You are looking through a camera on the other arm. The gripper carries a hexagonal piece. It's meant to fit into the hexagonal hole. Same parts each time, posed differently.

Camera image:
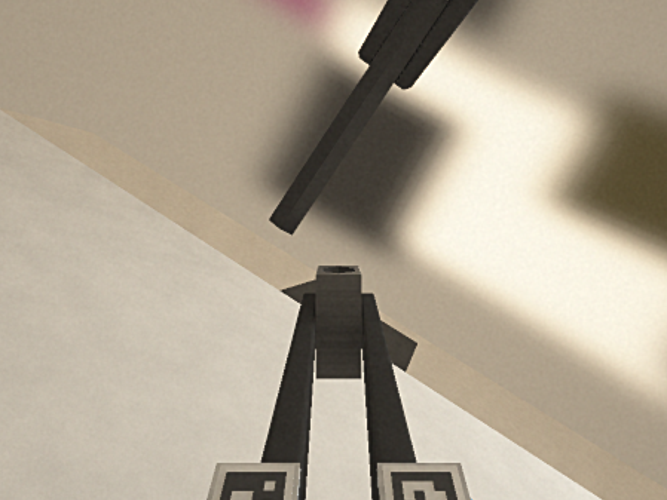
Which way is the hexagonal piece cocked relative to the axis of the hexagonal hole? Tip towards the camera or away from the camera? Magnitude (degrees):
away, 7°

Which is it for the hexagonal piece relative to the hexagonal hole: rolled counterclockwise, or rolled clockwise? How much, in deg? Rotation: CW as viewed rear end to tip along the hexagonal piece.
counterclockwise, 2°

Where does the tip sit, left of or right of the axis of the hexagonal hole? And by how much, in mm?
left, 19 mm
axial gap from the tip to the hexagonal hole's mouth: 15 mm

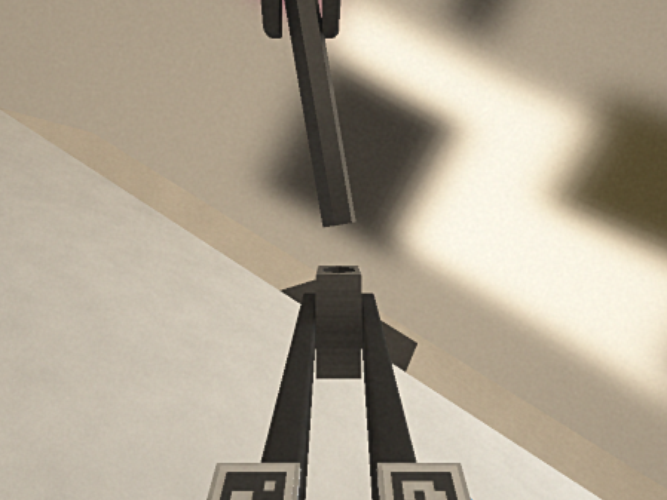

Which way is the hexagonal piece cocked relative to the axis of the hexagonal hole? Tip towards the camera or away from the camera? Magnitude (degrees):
towards, 4°

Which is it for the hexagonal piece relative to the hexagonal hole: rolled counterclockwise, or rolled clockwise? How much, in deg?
clockwise, 14°

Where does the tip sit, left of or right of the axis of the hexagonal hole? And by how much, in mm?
0 mm
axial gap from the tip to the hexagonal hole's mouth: 16 mm

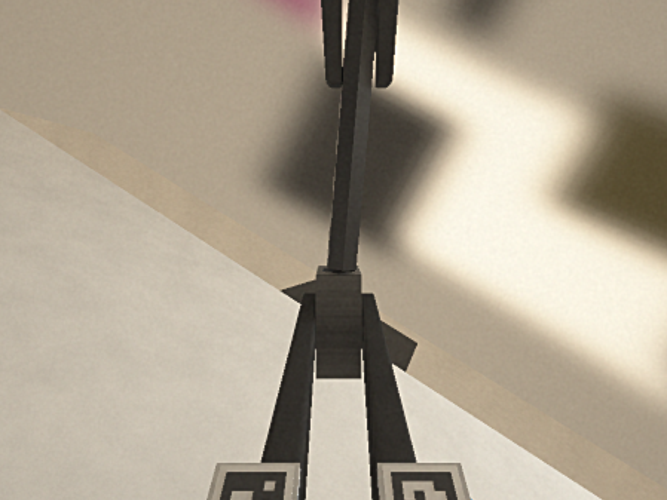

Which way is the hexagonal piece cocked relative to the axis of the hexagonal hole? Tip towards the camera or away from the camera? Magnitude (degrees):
towards, 3°

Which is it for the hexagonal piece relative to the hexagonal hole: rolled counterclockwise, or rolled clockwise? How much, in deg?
counterclockwise, 5°

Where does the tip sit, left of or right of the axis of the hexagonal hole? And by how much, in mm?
right, 1 mm
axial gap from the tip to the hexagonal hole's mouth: 1 mm

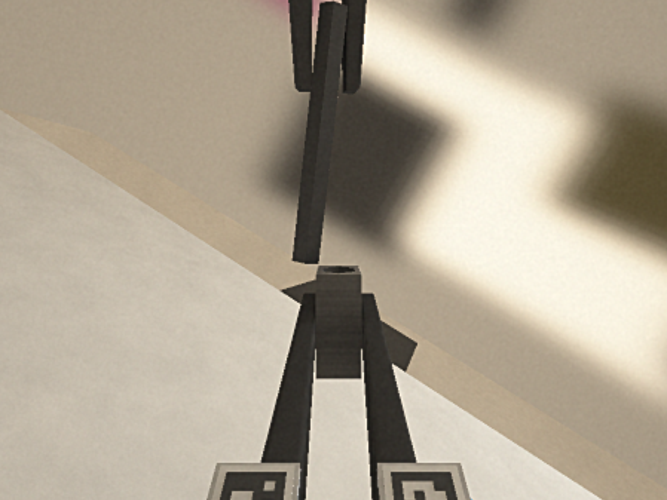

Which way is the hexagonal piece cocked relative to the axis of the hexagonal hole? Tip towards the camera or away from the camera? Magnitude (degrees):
0°

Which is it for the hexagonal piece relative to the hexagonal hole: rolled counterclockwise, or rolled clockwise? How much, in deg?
counterclockwise, 1°

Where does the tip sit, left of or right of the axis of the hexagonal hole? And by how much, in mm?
left, 11 mm
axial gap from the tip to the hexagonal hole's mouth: 2 mm

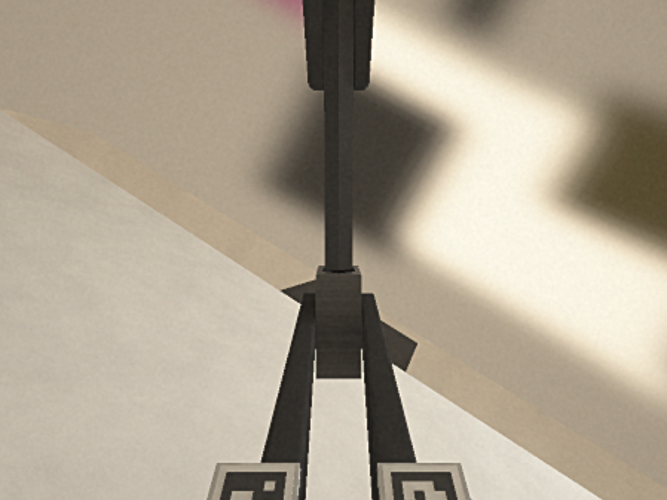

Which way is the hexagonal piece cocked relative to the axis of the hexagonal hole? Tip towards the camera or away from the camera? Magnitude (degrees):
0°

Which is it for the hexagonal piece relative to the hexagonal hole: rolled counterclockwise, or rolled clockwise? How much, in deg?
0°

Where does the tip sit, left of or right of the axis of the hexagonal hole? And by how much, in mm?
0 mm
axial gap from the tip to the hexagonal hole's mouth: 1 mm

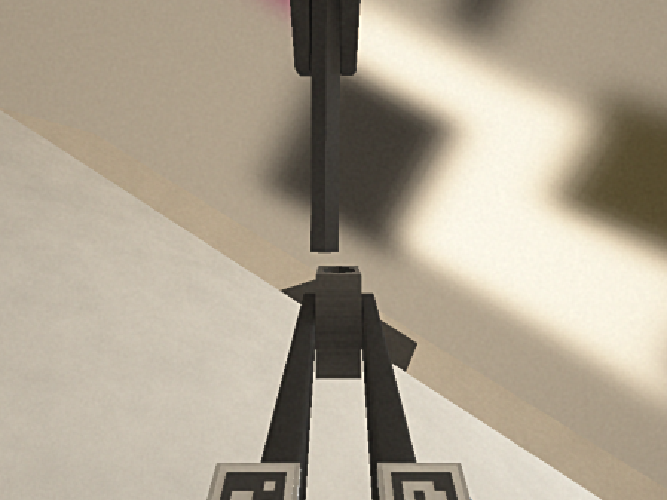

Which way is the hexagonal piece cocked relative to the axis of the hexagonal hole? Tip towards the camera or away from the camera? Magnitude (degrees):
towards, 2°

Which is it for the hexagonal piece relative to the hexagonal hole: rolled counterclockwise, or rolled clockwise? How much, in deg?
counterclockwise, 4°

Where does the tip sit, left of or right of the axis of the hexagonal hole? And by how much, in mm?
left, 5 mm
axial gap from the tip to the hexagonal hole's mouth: 6 mm

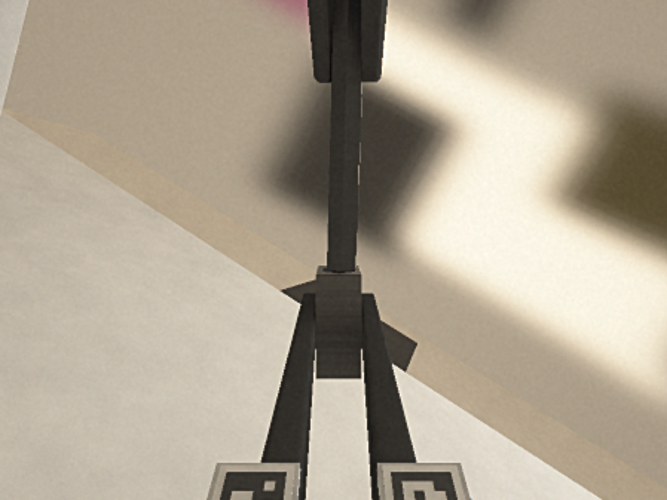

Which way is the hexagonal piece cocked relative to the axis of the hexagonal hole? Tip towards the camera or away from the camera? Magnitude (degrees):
0°

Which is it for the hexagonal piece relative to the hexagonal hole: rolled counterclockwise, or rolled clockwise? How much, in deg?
clockwise, 5°

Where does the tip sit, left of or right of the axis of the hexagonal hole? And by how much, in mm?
right, 1 mm
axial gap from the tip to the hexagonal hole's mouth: 2 mm
